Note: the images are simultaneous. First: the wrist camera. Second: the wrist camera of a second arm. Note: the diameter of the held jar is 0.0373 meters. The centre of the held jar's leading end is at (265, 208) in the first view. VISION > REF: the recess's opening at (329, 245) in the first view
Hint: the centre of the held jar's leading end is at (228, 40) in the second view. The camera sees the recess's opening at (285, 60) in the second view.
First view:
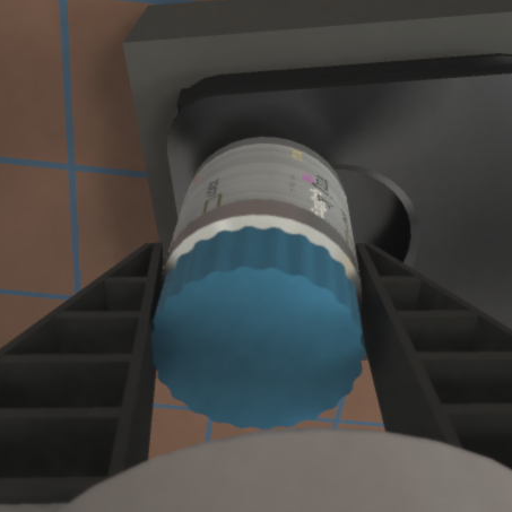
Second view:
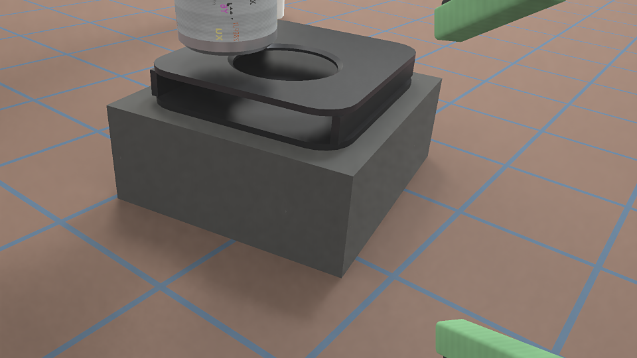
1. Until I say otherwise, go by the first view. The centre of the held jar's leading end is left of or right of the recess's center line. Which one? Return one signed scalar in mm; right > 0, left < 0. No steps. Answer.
-14.4

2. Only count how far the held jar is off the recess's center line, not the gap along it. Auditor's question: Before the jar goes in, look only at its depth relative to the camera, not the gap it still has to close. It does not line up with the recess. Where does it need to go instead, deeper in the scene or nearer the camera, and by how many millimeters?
Deeper in the scene, 18.1 mm

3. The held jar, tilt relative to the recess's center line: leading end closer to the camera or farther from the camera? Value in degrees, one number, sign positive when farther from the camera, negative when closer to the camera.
1

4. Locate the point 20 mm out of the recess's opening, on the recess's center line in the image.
(338, 292)

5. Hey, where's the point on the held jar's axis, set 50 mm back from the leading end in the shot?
(255, 355)

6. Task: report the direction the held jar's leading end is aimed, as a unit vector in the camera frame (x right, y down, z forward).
[0.06, -0.54, 0.84]

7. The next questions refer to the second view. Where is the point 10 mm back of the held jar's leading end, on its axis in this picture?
(227, 14)

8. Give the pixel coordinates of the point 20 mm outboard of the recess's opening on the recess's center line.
(288, 10)

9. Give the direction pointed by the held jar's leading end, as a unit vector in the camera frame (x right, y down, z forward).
[-0.03, 0.85, 0.53]

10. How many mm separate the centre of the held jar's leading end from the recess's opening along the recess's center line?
8.6 mm

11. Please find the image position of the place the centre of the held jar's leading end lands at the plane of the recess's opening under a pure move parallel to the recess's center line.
(228, 62)

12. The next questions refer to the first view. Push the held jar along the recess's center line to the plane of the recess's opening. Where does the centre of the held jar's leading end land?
(265, 191)

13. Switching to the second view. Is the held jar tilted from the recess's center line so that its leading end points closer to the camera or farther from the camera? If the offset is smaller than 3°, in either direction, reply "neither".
neither

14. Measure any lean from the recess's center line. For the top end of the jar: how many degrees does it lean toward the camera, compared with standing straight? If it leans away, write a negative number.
+2°
